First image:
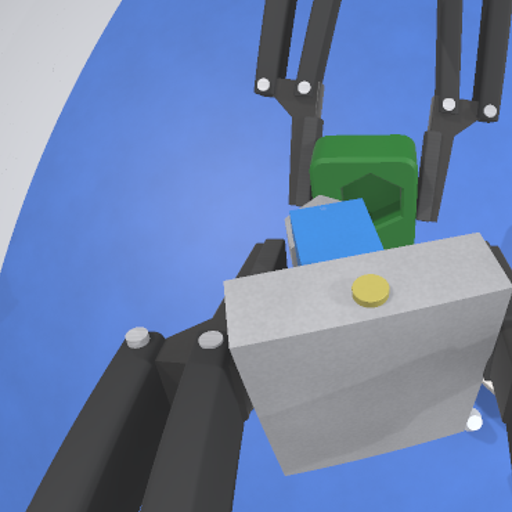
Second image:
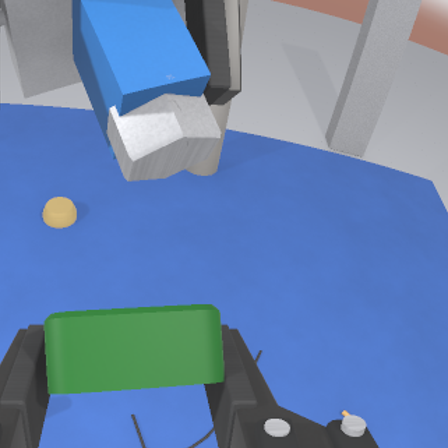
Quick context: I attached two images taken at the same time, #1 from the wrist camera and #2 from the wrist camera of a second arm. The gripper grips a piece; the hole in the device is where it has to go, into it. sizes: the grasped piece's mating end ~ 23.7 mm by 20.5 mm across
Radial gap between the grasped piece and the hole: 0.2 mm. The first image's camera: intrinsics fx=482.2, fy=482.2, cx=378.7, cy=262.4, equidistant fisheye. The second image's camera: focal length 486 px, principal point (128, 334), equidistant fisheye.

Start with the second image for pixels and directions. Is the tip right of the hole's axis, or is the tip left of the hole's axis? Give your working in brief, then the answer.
Tip at (173, 159), hole at (116, 316)
Gap along the axis ≈ 31.5 mm
Pushed straight in, it lands at (186, 305)
Its miss has a component of 70.2 px right
Scale that way ≈ 4.61 px/mm
Offset = 70.2 / 4.61 = 15.2 mm
=> Right
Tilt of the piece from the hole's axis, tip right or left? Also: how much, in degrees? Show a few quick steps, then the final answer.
Tip at (173, 159)
30 mm back along its center line: (125, 51)
If it were straight, that would be at (160, 48)
The difference has a component of 35.5 px left
At about 4.28 px/mm, that's 35.5 / 4.28 = 8.3 mm
Its tail end leans asin(8.3 / 30) = 16° that way, so its tip points right
=> Right, 16°
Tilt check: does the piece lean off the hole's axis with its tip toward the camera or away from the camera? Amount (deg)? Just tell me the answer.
Away, 2°
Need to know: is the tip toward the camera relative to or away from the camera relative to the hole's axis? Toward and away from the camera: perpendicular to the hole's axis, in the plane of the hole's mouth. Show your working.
The second image: tip at (173, 159), hole at (116, 316)
The first image: tip at (322, 226), hole at (371, 203)
Let g be the gap along the axis, d the offset away from the second image's camera, and s the offset to the right in the second image
s ≈ 15.2 mm
In the second image it looks 32.8 mm out along the axis: 1.0 g - 0.09 d + 0.01 s = 32.8
In the first image it looks 6.7 mm out along the axis: 0.62 g + 0.78 d - 0.09 s = 6.7
Solving: g = 31.3 mm, d = -14.6 mm
=> Toward
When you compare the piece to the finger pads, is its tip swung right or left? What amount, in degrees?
Right, 16°
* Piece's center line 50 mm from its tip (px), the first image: (368, 376)
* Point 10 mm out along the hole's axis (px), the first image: (370, 222)
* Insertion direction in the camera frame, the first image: [0.00, -0.71, 0.70]
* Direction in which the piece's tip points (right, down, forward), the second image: [0.34, 0.94, -0.02]
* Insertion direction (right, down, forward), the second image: [0.07, 1.00, -0.05]
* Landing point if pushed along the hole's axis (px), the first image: (331, 164)
